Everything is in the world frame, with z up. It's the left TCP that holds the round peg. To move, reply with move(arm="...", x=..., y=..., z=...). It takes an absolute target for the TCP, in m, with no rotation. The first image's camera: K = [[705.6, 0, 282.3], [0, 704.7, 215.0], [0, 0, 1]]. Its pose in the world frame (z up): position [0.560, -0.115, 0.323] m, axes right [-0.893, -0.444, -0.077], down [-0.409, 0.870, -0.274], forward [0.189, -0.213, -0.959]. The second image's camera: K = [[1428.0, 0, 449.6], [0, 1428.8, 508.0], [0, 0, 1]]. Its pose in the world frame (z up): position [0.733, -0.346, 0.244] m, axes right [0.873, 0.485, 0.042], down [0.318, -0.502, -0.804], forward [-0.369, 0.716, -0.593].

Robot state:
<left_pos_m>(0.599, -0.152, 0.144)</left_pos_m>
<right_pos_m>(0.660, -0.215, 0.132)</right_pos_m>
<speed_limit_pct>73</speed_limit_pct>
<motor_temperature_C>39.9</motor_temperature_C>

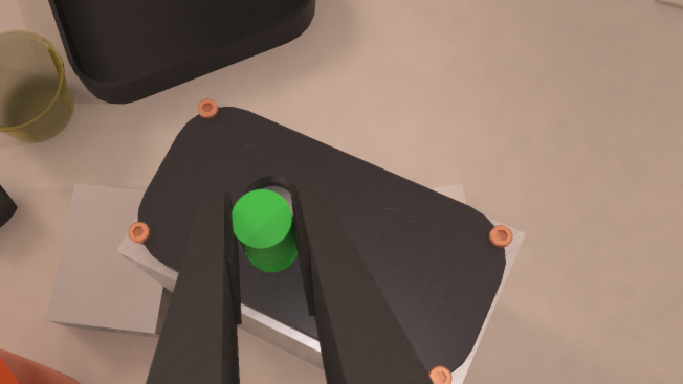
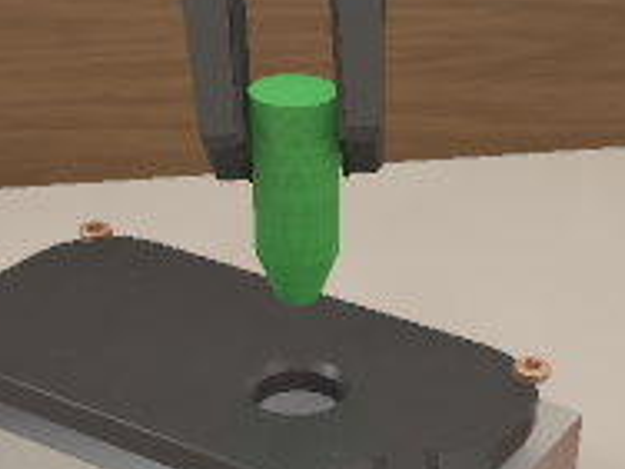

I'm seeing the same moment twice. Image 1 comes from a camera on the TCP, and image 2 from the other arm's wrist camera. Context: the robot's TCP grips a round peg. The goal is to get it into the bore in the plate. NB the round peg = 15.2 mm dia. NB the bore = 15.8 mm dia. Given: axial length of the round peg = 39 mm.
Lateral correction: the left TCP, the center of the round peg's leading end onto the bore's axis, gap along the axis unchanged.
move(arm="left", x=0.609, y=-0.167, z=0.144)
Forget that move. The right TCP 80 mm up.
move(arm="right", x=0.660, y=-0.215, z=0.212)
